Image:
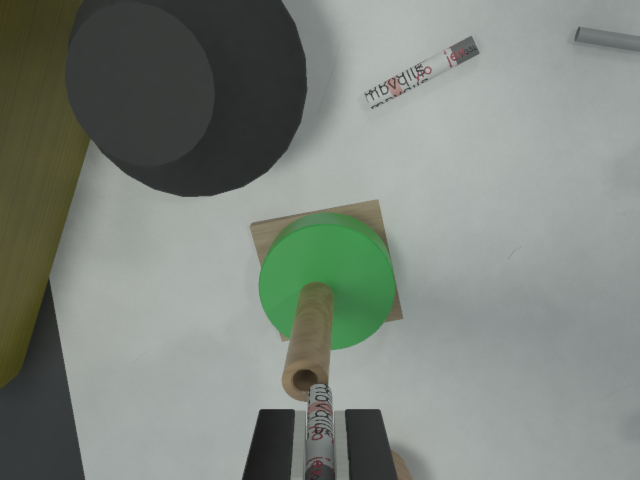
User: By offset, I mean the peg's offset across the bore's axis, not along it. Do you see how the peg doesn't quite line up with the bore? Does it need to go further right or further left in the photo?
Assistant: It needs to go further left.
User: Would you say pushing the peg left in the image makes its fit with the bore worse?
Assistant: No
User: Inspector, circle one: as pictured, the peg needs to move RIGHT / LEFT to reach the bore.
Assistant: Left
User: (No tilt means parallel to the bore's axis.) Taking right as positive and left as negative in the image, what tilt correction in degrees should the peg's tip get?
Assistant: 2.9°
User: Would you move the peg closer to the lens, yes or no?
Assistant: Yes
